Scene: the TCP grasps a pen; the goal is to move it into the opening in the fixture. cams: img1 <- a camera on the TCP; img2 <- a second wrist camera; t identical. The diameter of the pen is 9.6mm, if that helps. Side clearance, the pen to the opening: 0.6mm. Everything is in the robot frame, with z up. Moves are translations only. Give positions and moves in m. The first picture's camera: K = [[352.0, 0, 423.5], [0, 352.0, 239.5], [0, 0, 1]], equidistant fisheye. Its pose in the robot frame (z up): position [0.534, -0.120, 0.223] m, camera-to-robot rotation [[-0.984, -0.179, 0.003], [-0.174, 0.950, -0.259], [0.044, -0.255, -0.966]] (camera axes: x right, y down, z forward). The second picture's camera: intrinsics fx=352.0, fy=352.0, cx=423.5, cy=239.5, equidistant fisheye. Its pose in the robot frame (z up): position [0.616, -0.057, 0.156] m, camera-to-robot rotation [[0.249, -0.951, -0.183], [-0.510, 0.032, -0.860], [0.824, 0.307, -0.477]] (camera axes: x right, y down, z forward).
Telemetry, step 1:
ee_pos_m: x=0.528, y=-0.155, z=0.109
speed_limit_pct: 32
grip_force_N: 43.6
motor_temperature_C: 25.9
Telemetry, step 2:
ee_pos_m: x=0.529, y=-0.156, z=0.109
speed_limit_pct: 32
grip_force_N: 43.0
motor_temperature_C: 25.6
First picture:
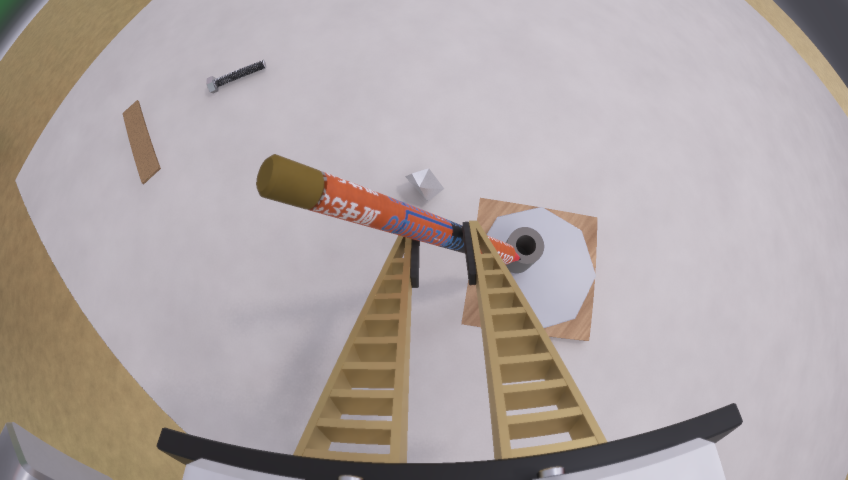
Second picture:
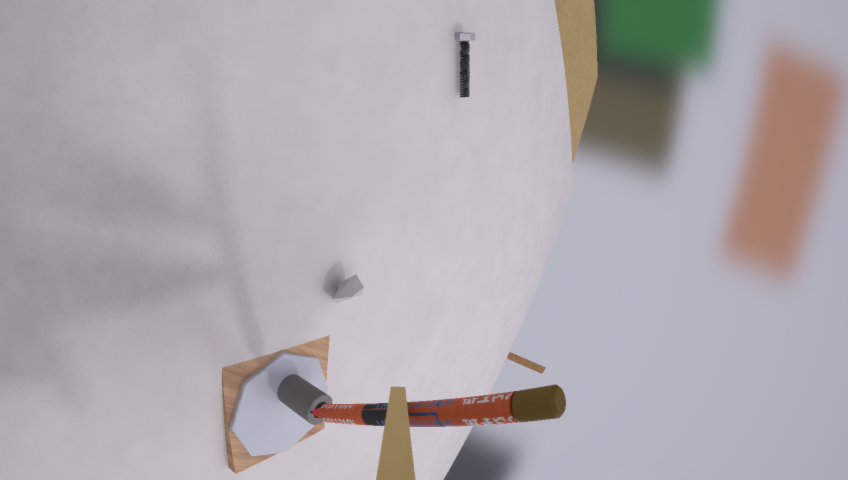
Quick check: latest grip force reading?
43.0 N

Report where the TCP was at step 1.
x=0.528, y=-0.155, z=0.109
